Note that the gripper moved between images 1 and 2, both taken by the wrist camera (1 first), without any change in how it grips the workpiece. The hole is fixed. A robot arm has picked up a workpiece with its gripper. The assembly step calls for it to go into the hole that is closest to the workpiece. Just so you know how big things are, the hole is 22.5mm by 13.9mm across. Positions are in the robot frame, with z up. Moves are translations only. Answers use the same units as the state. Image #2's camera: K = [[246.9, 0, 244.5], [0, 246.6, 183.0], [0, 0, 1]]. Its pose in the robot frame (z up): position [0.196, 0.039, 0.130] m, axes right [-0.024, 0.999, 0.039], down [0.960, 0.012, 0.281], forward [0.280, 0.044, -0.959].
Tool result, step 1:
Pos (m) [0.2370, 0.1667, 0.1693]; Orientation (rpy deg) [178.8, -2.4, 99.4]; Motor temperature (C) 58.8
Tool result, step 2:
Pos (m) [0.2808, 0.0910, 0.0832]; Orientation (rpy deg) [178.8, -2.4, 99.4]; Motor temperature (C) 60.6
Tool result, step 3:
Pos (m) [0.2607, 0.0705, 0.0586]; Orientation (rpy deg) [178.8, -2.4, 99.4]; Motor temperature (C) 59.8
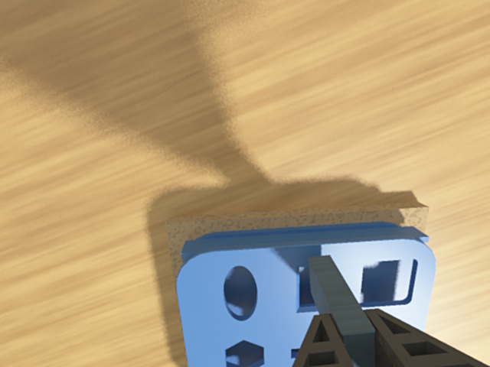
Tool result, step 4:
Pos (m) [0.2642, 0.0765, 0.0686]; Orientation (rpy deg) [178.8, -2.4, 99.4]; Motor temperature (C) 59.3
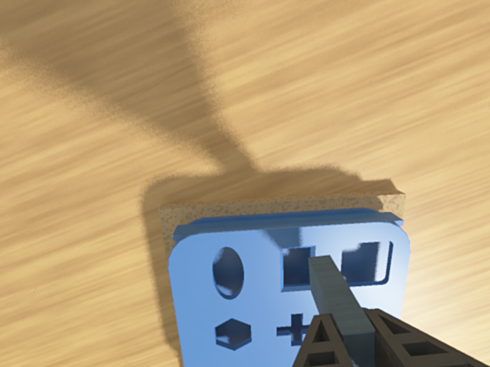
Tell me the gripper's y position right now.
0.0765
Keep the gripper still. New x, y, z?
[0.2642, 0.0765, 0.0686]
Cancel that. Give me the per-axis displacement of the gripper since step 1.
[0.0272, -0.0902, -0.1007]
